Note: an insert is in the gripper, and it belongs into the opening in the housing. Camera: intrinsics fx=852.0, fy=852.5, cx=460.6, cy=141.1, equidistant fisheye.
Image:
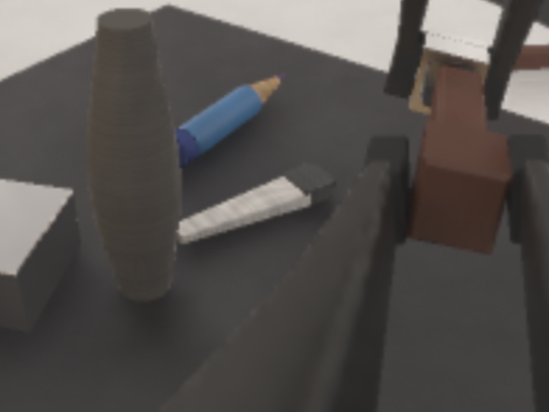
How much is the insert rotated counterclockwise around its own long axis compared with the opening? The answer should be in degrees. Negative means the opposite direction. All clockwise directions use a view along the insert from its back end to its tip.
2

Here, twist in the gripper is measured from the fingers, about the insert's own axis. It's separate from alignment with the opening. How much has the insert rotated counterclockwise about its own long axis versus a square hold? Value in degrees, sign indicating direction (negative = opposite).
-14

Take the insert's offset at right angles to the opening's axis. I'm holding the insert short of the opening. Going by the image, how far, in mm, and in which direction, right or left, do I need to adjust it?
2.1 mm, left

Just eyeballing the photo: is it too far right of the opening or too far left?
It's too far right.
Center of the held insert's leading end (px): [456, 90]
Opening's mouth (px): [448, 86]
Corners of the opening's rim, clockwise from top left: [431, 58], [478, 70], [465, 114], [419, 102]
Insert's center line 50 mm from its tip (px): [457, 157]
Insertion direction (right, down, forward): [-0.01, -0.34, 0.94]
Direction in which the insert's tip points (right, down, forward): [-0.01, -0.34, 0.94]

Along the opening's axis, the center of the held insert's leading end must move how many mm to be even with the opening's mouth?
Hard to tell at this size: about 0 to 15 mm. A closer look would help.
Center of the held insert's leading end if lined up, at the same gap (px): [448, 88]
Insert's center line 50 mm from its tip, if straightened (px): [457, 157]
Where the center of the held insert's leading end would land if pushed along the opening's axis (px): [456, 87]
